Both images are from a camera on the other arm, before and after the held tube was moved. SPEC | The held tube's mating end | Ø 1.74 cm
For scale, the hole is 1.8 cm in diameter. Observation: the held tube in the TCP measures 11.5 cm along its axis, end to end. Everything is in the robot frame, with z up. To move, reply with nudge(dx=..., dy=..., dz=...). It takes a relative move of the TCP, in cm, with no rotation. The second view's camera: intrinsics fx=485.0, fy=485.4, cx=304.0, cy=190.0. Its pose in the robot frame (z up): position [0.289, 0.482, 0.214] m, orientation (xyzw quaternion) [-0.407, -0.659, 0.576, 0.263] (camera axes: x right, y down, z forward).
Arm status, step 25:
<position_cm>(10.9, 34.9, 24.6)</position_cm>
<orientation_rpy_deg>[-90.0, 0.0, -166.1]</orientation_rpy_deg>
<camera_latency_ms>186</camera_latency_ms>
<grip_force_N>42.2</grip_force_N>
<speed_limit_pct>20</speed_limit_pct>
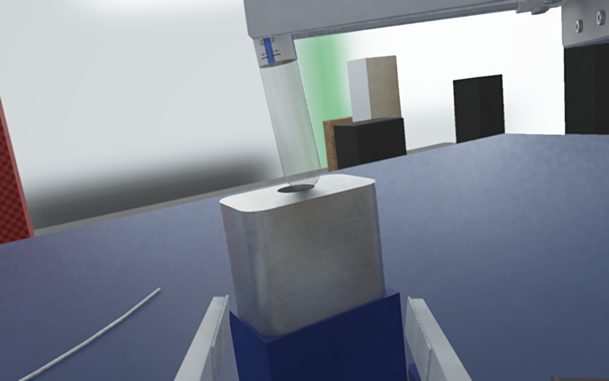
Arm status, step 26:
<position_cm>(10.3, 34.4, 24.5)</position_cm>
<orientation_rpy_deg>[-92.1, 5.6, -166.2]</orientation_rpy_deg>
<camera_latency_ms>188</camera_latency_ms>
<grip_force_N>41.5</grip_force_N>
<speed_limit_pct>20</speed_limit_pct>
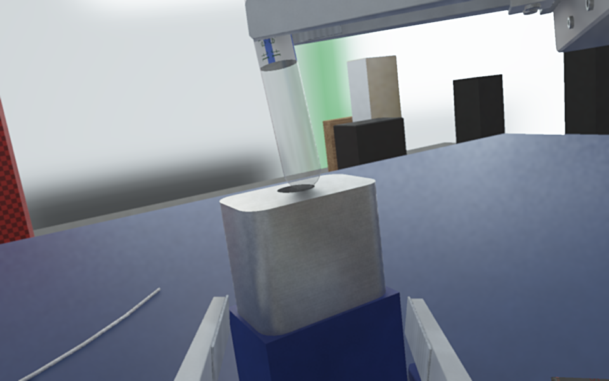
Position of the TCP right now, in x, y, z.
(10.3, 34.4, 24.5)
